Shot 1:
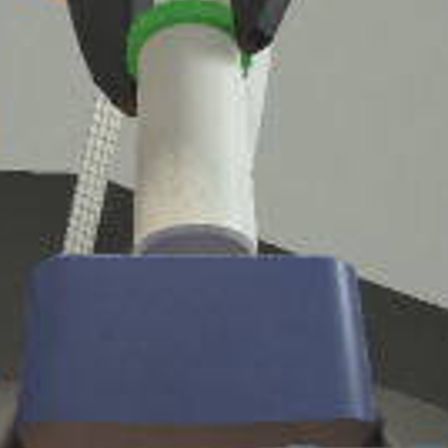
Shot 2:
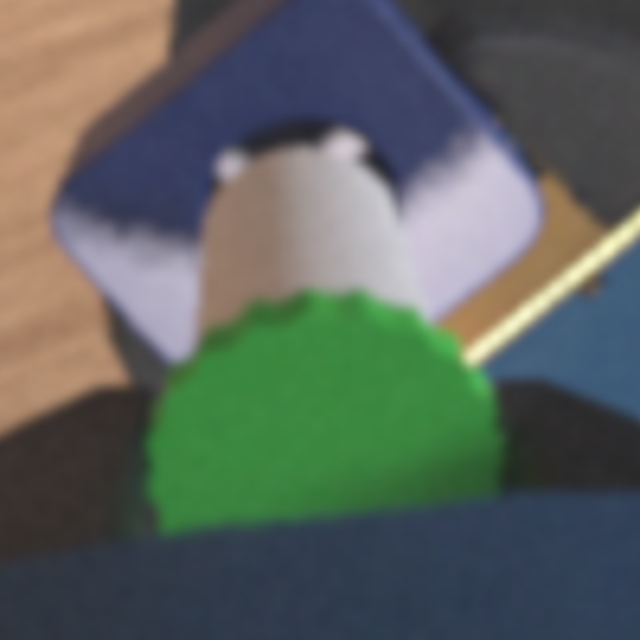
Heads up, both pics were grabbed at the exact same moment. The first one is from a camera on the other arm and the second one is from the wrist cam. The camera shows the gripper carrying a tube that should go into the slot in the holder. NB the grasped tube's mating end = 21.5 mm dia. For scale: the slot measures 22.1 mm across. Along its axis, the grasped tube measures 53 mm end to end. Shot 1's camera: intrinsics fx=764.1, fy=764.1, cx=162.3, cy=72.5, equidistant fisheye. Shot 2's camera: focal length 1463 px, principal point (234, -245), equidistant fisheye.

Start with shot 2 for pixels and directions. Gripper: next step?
Shift the tube 1.0 mm to the far side. Then guide it straight in.
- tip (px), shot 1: (195, 261)
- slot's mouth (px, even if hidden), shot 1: (193, 318)
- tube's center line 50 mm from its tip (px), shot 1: (189, 53)
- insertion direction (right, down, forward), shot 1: [0.00, 0.73, -0.69]
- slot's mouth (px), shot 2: (299, 214)
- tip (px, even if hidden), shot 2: (301, 239)
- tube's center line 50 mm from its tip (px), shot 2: (324, 453)
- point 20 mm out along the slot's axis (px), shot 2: (305, 275)
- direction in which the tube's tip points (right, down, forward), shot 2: [0.01, -0.02, 1.00]
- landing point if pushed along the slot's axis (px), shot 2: (298, 206)
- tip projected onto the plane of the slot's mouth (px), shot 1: (196, 320)
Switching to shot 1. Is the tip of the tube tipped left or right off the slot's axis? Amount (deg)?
0 deg
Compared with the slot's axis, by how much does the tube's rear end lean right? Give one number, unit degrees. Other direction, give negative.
0
